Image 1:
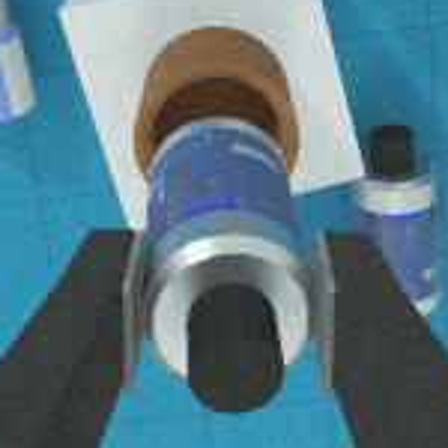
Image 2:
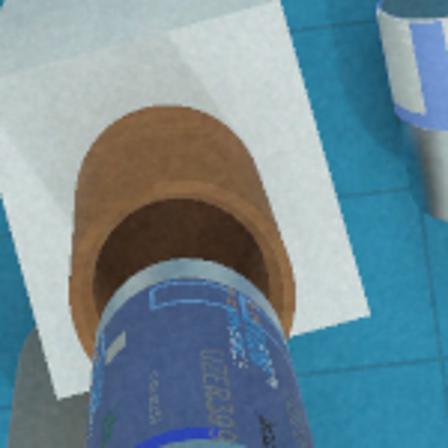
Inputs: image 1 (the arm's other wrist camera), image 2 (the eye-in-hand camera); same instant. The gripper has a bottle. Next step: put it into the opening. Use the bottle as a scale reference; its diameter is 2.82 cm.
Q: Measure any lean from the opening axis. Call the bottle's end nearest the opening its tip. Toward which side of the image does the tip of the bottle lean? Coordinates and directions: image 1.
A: Left

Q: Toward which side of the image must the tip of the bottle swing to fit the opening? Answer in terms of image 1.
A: Right

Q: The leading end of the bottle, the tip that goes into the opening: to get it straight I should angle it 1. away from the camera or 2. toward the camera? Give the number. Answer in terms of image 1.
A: 1

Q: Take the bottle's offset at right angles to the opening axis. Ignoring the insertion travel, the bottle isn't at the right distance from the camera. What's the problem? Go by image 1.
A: It's too far from the camera.

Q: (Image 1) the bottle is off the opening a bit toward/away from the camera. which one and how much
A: away, 1.1 mm

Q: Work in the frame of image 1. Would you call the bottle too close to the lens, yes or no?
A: No
